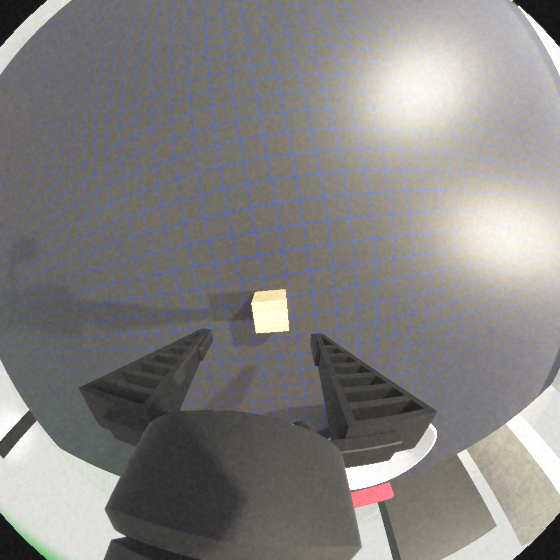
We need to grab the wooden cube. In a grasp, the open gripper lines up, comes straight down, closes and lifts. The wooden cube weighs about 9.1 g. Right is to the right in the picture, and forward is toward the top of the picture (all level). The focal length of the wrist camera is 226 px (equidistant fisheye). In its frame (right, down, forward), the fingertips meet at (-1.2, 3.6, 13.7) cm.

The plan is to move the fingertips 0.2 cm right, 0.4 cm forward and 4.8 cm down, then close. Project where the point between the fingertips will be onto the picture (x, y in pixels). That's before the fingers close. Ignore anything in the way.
(267, 303)

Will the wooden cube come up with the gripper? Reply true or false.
true

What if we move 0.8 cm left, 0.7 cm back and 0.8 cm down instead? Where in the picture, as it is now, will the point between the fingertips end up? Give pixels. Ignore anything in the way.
(249, 340)

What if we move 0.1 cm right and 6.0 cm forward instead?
(259, 239)
